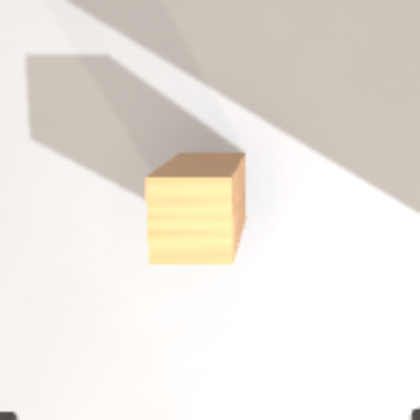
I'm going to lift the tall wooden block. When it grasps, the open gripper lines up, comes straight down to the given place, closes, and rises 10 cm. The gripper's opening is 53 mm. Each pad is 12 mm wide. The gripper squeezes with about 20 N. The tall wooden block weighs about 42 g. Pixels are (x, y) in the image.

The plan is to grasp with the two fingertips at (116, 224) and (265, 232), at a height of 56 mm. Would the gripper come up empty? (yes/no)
no
